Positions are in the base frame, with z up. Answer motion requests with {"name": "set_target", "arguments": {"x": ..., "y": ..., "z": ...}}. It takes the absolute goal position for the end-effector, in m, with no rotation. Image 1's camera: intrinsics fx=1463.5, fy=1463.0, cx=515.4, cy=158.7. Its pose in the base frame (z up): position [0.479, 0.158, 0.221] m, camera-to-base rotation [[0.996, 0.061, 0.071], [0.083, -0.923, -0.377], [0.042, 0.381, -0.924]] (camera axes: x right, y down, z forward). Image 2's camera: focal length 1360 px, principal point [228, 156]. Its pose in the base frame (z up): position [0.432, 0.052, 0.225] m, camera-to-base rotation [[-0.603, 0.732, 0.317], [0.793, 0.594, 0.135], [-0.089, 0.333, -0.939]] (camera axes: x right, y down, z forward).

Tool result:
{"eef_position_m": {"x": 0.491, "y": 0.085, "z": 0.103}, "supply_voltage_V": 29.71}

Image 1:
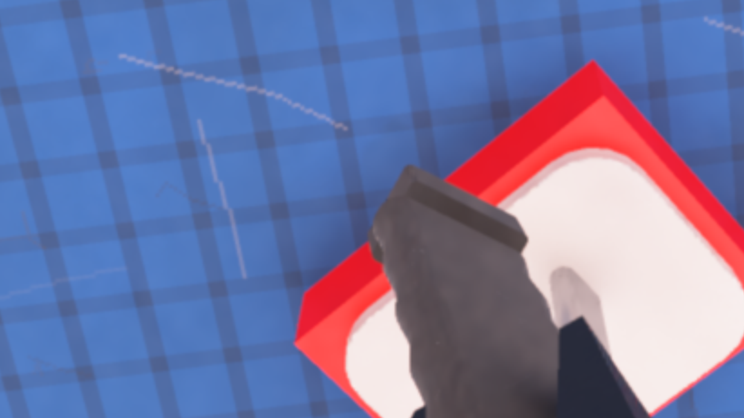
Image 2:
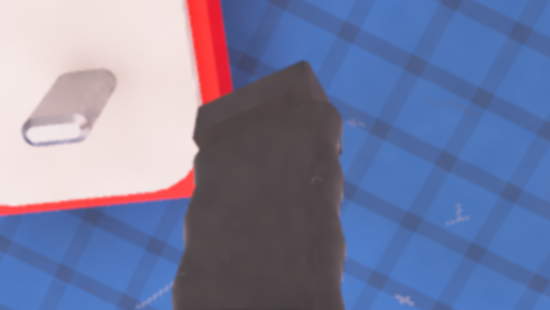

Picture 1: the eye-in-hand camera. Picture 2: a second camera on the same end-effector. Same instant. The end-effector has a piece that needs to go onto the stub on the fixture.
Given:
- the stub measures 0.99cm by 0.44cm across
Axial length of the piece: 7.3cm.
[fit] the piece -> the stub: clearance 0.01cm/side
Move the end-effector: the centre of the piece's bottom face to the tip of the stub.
{"name": "set_target", "arguments": {"x": 0.513, "y": 0.063, "z": 0.101}}

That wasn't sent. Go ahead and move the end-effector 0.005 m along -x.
{"name": "set_target", "arguments": {"x": 0.486, "y": 0.085, "z": 0.103}}
